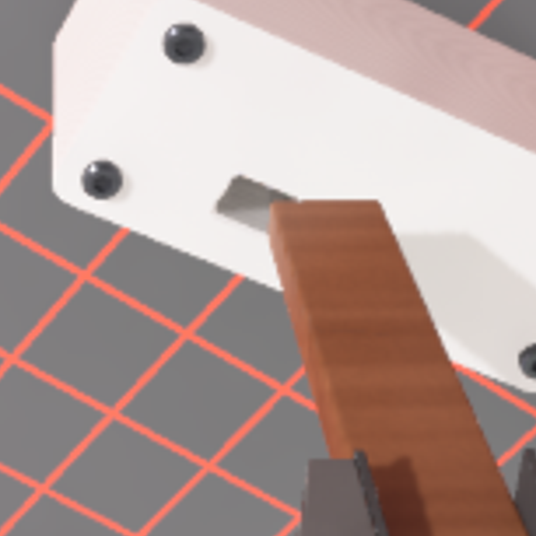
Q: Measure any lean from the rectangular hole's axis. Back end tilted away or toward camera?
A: toward

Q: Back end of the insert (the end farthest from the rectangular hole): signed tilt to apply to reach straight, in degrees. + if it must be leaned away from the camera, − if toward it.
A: 2°

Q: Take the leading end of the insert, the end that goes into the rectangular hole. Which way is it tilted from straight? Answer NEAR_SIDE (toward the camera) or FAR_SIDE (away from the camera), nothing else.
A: FAR_SIDE

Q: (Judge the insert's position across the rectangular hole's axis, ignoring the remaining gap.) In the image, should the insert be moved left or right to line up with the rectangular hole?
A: Left

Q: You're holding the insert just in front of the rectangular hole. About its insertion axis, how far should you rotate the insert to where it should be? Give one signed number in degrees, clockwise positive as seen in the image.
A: +26°

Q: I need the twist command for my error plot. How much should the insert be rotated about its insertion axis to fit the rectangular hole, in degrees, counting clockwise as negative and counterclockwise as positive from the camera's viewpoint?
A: -26°

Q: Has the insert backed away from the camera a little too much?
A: No

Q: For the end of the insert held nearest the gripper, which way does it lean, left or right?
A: right

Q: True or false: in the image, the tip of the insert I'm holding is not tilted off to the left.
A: False

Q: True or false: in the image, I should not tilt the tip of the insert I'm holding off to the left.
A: True
